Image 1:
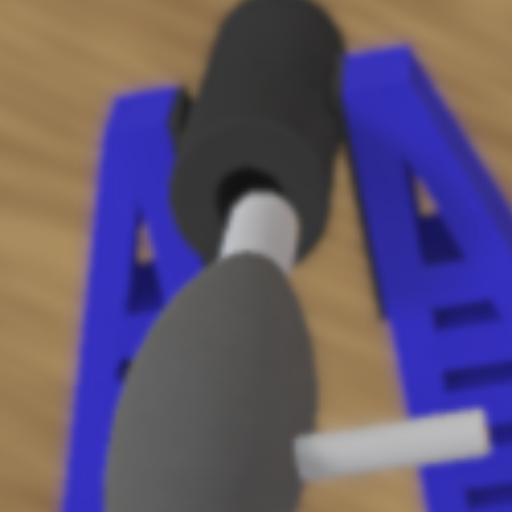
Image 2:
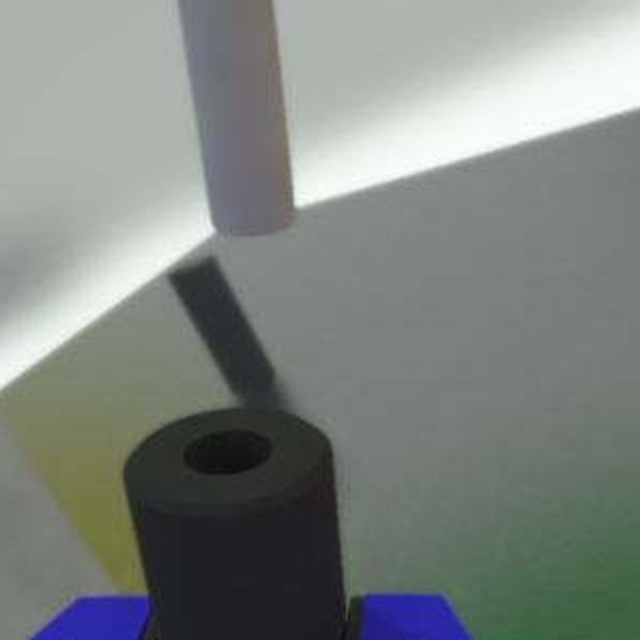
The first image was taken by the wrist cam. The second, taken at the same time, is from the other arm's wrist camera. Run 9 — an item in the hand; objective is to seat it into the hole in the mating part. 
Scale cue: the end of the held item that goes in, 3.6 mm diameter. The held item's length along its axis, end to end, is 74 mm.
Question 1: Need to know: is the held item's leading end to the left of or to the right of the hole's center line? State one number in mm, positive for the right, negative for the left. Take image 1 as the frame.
+1

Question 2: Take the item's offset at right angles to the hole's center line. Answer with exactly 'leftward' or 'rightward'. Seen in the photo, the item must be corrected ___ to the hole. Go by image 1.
leftward

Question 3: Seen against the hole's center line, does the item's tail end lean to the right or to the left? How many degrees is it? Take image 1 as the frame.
1° left

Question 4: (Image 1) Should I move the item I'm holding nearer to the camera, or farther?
I should move it farther.

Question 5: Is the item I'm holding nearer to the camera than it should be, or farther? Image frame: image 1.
It's nearer than it should be.
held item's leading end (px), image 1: [264, 225]
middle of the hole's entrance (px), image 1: [249, 201]
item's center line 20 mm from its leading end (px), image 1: [227, 381]
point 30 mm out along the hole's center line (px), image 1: [200, 426]
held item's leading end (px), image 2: [254, 223]
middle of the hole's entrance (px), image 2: [228, 452]
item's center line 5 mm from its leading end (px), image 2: [238, 100]
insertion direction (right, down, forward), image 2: [0.01, 0.83, 0.56]
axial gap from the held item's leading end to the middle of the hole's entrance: 10 mm
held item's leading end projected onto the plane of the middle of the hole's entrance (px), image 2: [278, 430]
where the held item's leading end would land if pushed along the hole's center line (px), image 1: [277, 162]
